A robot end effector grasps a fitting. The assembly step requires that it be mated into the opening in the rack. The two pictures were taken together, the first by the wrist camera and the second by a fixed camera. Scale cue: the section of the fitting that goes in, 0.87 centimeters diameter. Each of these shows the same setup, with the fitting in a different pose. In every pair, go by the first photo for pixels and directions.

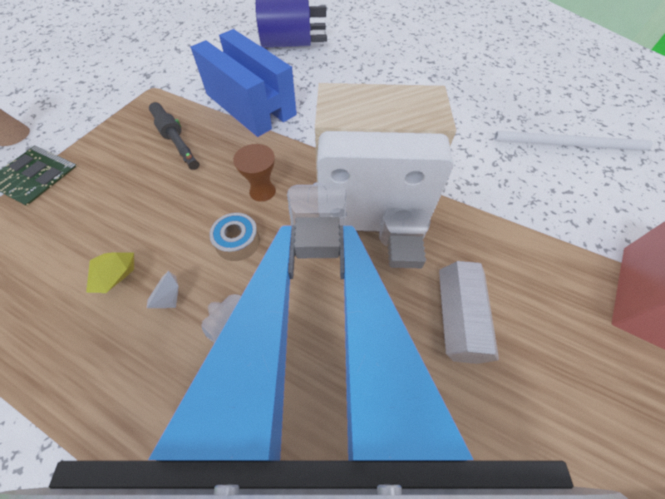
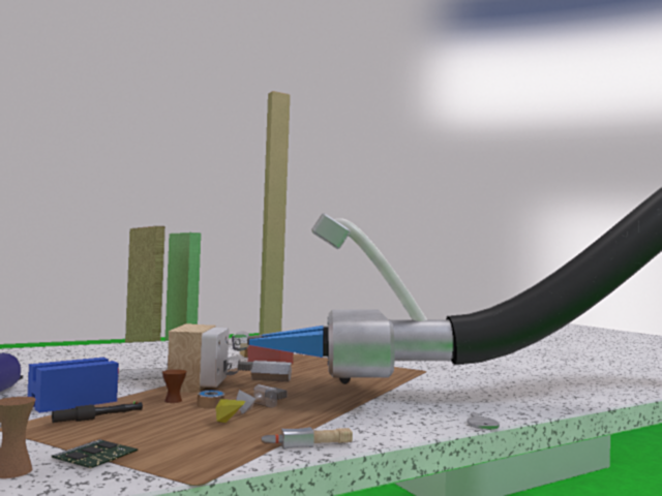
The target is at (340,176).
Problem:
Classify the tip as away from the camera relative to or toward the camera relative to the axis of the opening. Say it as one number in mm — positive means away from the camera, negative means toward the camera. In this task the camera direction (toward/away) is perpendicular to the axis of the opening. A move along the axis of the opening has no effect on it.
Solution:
-4
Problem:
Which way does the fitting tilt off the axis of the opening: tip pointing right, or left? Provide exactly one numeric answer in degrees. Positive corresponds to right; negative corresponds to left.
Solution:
-3
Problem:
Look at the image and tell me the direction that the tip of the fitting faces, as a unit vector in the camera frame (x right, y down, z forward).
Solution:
[-0.01, -0.79, 0.61]
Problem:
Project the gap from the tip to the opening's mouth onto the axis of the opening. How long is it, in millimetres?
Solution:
11 mm

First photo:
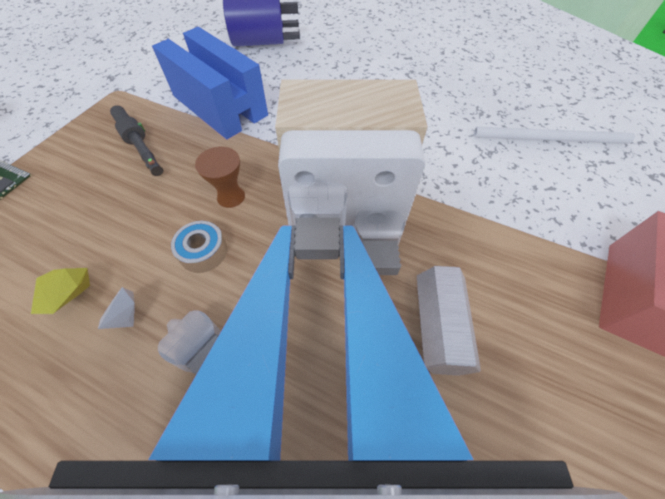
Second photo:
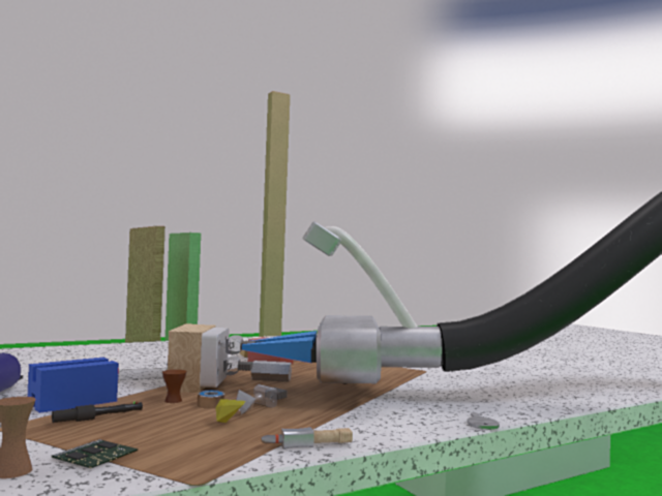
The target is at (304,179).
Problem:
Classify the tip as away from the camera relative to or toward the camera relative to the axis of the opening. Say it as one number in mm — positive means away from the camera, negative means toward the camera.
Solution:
0
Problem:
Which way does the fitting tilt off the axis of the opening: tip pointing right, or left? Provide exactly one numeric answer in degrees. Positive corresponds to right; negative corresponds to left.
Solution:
0
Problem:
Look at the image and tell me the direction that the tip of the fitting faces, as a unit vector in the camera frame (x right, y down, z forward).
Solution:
[0.00, -0.85, 0.52]
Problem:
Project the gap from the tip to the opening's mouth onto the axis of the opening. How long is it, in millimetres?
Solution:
1 mm

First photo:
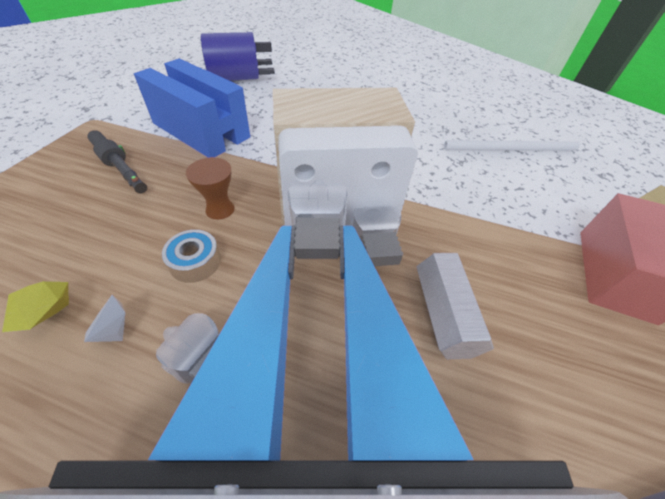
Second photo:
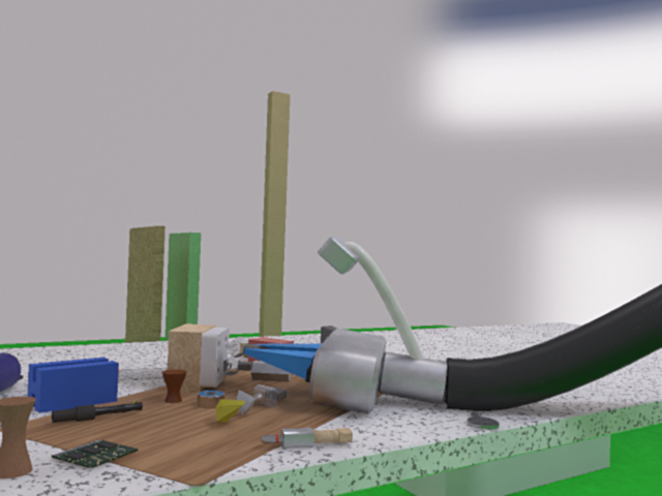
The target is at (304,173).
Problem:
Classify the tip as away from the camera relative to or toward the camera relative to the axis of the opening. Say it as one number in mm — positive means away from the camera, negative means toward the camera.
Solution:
+1
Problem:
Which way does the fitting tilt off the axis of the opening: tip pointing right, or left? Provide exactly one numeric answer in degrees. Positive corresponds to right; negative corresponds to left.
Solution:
+7
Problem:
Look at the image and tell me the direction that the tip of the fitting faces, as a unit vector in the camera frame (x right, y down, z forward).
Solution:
[0.00, -0.84, 0.55]
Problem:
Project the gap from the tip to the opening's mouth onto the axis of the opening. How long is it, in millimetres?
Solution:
6 mm

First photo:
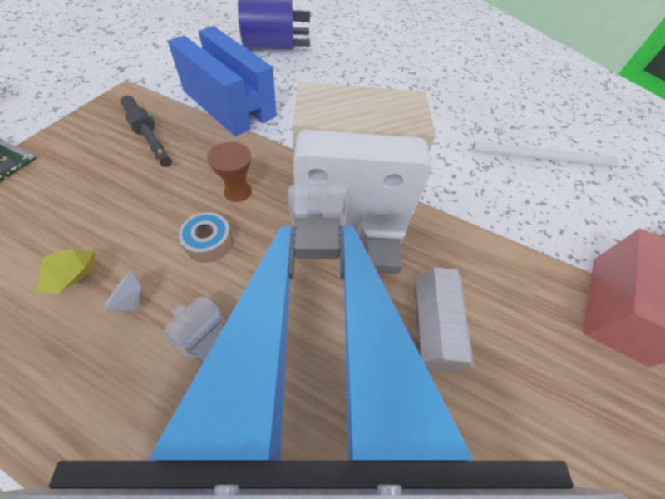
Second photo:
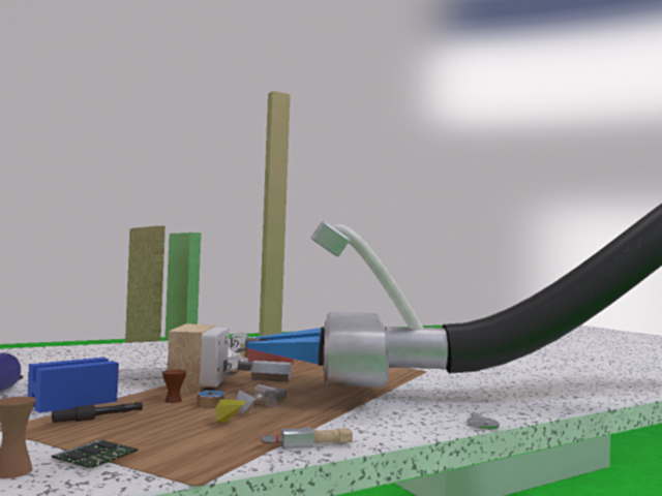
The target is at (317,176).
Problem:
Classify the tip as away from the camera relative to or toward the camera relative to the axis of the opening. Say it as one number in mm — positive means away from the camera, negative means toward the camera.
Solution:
-3
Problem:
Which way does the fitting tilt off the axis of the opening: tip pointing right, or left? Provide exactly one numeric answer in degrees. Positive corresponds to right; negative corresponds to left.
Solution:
-2
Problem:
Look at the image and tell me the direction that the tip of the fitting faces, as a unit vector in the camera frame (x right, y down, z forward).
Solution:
[0.00, -0.84, 0.55]
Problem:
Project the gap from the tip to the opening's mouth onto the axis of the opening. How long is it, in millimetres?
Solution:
7 mm

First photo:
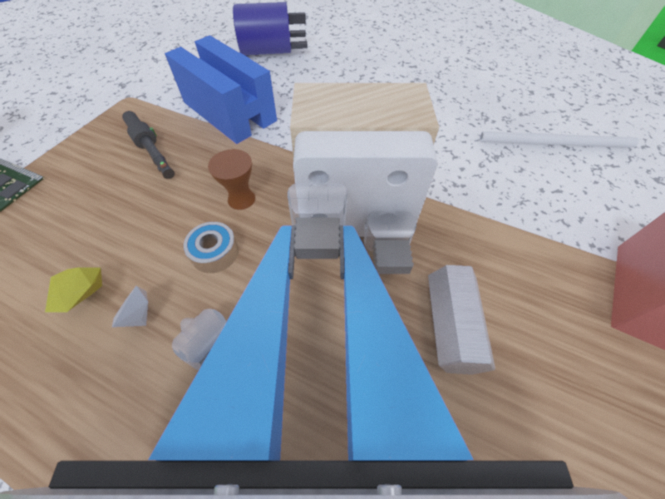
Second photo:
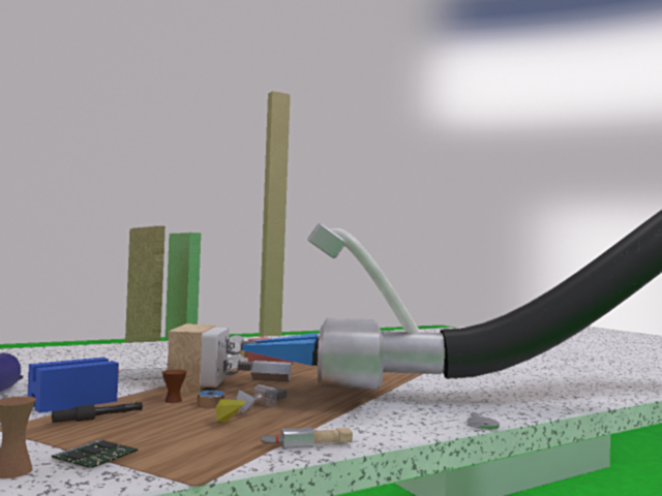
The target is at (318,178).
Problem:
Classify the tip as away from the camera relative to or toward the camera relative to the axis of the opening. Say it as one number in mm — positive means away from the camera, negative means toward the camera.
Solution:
0
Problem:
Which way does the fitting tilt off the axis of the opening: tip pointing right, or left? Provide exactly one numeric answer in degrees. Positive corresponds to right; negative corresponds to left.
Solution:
0
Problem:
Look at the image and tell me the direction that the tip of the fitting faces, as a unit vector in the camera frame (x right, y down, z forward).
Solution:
[0.00, -0.84, 0.55]
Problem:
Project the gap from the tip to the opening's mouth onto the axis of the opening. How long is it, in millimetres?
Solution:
3 mm
